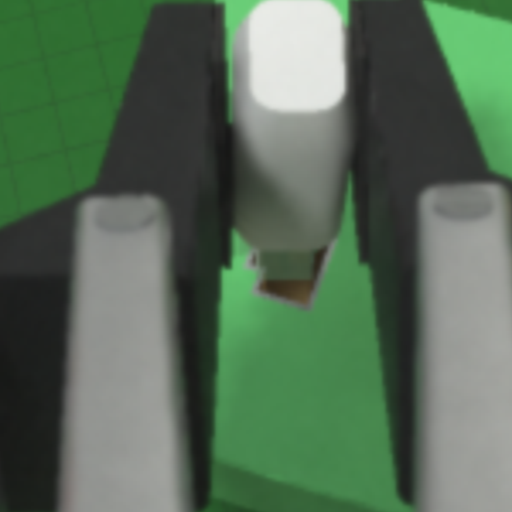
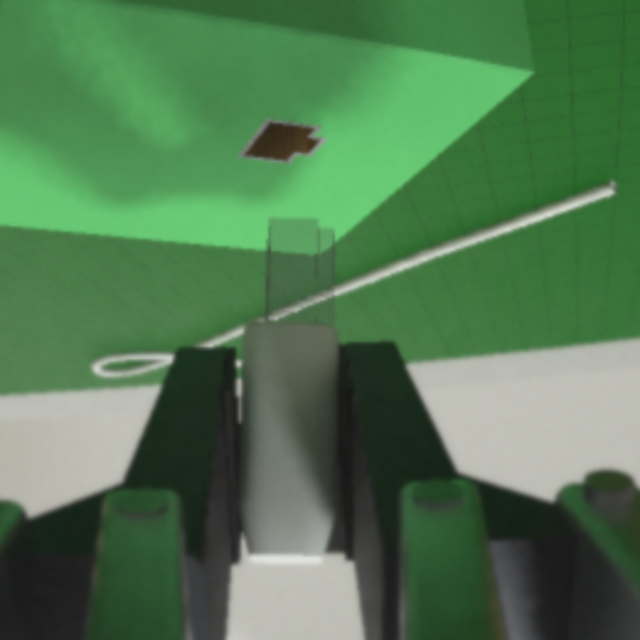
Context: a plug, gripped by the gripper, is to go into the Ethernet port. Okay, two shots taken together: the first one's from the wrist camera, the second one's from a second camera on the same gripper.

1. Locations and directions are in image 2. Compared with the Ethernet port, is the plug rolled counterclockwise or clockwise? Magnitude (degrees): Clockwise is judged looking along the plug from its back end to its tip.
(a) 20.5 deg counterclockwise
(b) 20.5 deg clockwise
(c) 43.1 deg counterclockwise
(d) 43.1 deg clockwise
a
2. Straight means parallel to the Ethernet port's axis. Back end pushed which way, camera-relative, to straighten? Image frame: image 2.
Away from the camera.
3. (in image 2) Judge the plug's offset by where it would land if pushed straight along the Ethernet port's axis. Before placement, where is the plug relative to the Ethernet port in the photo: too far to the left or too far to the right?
It's too far to the right.
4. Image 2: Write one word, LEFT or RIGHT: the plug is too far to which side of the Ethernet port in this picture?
RIGHT
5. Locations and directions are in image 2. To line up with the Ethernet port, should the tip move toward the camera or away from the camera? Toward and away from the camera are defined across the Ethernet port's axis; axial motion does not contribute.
Away
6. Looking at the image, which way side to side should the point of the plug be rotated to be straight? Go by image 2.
Left
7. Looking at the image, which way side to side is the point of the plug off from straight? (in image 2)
Right
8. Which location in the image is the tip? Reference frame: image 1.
(282, 236)
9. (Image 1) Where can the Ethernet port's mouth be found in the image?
(296, 259)
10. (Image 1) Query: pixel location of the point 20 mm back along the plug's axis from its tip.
(288, 164)
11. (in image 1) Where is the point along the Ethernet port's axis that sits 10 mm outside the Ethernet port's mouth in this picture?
(295, 226)
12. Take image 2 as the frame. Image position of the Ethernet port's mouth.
(278, 141)
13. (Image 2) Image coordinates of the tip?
(293, 233)
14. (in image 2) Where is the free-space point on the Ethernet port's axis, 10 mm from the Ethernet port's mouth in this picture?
(280, 205)
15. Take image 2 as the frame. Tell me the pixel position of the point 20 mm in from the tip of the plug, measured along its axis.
(290, 375)
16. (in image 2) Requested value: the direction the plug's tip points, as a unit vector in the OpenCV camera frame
[0.02, -0.92, 0.39]
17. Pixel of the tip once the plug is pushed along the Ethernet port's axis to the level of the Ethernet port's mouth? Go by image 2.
(290, 128)
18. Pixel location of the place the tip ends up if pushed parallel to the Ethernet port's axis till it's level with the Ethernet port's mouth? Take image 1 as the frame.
(285, 289)
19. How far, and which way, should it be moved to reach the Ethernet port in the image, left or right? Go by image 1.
2 mm right
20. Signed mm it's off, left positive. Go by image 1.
2 mm
